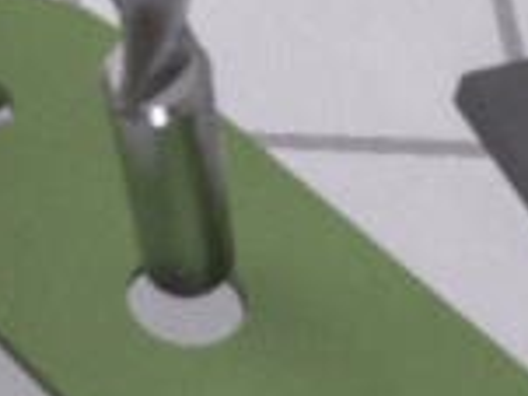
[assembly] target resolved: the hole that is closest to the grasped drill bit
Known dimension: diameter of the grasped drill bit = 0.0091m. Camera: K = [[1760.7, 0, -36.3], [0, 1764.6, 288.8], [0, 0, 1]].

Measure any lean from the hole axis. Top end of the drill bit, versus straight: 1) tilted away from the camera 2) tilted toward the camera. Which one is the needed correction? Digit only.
1
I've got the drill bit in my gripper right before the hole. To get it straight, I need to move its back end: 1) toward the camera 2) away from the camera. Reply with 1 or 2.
2
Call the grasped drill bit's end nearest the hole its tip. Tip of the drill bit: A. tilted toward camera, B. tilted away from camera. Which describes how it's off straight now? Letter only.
B
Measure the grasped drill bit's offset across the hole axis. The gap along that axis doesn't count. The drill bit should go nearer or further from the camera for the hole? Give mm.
Nearer, 3 mm.
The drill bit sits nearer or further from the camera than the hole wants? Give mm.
Further, 3 mm.
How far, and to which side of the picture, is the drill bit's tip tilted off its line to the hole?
10° to the right
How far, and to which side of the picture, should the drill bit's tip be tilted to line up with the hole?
10° to the left
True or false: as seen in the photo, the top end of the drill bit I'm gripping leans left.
True
